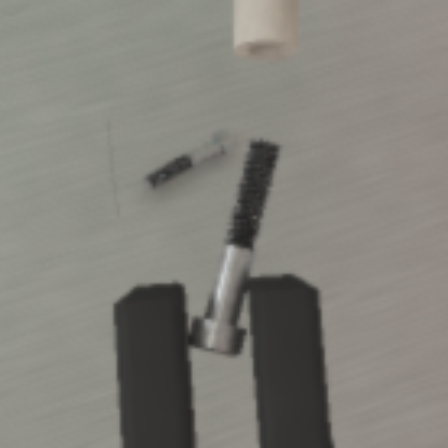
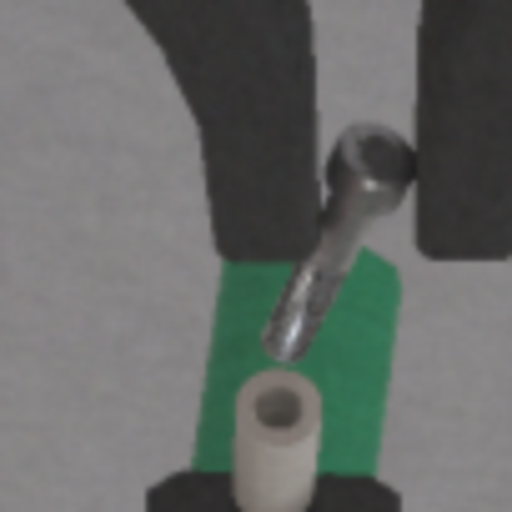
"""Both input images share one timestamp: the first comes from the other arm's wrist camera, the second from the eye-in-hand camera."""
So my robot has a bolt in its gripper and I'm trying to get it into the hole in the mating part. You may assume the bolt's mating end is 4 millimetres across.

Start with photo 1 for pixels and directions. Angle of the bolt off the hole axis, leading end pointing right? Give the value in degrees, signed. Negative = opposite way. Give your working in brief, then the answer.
Leading end at [265, 142]
20 mm back along its center line: [222, 313]
If it were straight, that would be at [265, 317]
The difference has a component of 43.4 px left
At about 9.0 px/mm, that's 43.4 / 9.0 = 4.8 mm
Its back end leans asin(4.8 / 20) = 14° that way, so its leading end points right
=> 14
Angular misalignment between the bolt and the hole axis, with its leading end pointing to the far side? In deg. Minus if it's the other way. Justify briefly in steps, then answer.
If it were straight, the bolt would be seen about 76° from end-on
It's seen about 82° from end-on
Its back end leans 82 - 76 = 6° to the far side, so its leading end points to the near side
=> -6
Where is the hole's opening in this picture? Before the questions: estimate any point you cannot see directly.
[265, 50]
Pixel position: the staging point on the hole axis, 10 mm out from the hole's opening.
[265, 135]
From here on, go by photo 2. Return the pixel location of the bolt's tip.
[283, 344]
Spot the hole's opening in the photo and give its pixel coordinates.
[279, 407]
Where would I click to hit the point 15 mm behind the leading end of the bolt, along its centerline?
[339, 232]
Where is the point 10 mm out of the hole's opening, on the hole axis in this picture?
[283, 350]
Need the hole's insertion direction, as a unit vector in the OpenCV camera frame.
[-0.08, 0.33, 0.94]
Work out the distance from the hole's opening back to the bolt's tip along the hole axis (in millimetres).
10.8
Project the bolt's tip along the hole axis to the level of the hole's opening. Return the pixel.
[279, 406]
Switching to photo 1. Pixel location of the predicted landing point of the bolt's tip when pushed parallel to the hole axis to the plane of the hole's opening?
[265, 50]
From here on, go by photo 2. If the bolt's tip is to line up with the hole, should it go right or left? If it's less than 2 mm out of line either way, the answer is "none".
none
